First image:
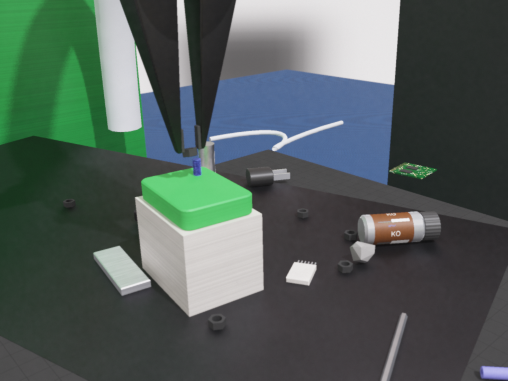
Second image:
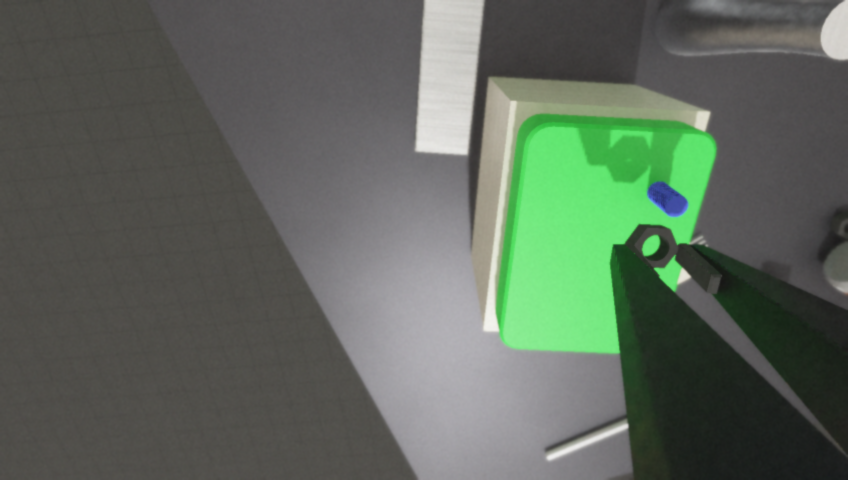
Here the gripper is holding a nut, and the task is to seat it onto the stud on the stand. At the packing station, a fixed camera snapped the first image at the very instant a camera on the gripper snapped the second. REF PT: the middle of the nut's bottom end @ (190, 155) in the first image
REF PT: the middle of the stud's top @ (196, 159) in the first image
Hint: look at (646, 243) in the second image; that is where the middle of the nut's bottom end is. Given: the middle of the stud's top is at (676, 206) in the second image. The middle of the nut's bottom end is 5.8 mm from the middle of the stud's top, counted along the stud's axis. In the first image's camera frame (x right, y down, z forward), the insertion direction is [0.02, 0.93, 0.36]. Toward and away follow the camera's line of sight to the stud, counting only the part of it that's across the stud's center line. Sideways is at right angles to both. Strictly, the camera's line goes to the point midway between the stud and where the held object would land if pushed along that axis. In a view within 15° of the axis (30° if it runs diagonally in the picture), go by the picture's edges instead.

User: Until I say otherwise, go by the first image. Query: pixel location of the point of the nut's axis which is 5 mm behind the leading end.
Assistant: (189, 148)

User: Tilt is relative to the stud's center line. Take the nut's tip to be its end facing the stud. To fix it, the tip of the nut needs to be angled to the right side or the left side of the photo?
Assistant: It needs to be angled to the left side.

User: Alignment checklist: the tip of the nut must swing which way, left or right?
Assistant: left

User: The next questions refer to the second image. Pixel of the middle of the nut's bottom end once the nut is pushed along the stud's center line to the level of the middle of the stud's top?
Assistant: (637, 233)

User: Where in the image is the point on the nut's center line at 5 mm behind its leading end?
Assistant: (655, 248)

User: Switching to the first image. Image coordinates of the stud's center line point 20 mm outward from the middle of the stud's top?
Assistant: (194, 131)

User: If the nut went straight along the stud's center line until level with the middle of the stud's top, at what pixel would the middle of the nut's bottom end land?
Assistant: (191, 164)

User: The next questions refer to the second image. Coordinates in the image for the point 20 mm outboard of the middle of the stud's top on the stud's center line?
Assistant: (719, 240)

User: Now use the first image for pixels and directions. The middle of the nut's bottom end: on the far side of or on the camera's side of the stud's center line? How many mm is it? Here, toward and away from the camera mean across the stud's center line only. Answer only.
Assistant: camera's side, 10.5 mm

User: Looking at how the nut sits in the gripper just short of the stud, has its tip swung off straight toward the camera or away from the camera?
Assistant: Its tip has swung 10° toward the camera.

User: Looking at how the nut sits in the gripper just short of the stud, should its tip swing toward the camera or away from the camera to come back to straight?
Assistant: Its tip should swing 10° away from the camera.

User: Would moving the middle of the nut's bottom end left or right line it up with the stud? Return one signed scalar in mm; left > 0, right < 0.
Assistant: -3.9

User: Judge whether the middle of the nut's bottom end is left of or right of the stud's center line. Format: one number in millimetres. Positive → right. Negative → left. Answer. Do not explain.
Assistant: -3.9

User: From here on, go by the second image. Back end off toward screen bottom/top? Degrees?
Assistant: Toward screen top, 9°

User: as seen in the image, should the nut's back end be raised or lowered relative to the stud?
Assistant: it should be lowered.
